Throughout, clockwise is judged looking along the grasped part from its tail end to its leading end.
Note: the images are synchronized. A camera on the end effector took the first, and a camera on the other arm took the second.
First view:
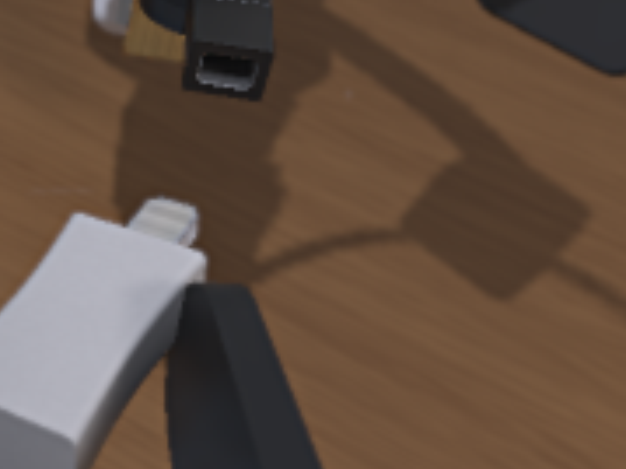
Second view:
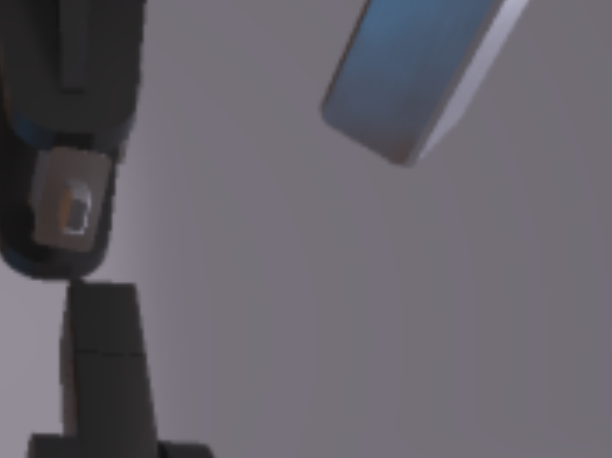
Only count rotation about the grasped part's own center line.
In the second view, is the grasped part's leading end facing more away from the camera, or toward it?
Toward
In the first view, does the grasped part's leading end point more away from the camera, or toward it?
Away
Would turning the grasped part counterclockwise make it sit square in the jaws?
No
